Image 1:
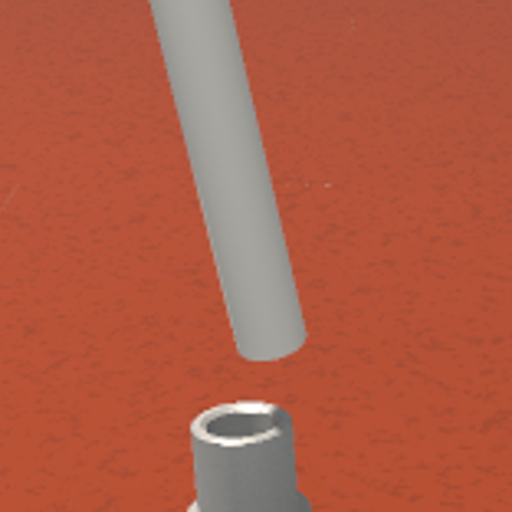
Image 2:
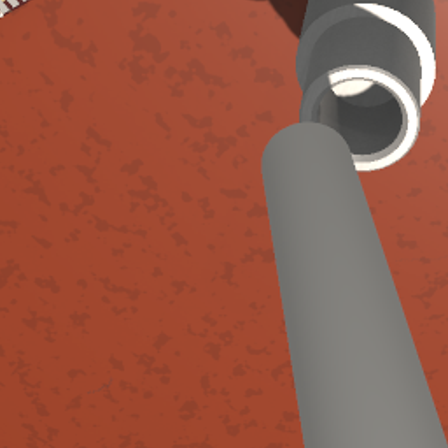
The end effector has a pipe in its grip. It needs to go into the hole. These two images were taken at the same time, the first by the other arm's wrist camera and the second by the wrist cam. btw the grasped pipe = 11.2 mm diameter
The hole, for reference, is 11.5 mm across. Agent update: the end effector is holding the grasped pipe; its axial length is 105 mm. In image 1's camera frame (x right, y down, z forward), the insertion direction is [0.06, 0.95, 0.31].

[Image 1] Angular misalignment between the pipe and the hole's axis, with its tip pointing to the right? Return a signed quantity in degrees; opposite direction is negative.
8
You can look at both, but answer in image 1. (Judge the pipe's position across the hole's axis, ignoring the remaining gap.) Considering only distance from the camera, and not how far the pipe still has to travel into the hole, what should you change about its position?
Move it closer to the camera
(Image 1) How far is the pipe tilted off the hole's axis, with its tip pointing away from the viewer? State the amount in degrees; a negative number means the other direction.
10
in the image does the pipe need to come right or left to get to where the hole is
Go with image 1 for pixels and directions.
left
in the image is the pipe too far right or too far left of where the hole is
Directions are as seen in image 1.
too far right
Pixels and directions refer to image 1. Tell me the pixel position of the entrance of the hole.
[241, 421]
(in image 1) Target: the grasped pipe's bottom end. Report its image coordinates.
[271, 341]
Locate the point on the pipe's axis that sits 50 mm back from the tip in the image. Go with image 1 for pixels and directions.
[203, 58]
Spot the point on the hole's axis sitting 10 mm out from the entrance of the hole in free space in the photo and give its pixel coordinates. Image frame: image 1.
[236, 362]
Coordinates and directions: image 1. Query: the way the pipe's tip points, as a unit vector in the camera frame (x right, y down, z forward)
[0.18, 0.86, 0.48]
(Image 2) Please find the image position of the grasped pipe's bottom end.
[306, 164]
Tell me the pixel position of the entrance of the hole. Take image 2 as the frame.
[359, 121]
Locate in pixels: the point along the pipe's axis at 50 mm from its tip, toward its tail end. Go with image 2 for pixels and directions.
[361, 388]
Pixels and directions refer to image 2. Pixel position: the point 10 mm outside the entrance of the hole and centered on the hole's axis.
[355, 159]
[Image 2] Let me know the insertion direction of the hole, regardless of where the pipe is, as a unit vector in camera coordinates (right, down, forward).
[-0.04, -0.55, 0.83]
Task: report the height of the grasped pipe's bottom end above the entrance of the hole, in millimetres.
12.8 mm
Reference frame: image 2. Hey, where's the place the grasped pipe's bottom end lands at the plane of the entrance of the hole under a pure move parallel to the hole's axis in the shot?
[315, 115]
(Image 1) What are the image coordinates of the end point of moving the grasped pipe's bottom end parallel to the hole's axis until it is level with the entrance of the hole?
[277, 415]
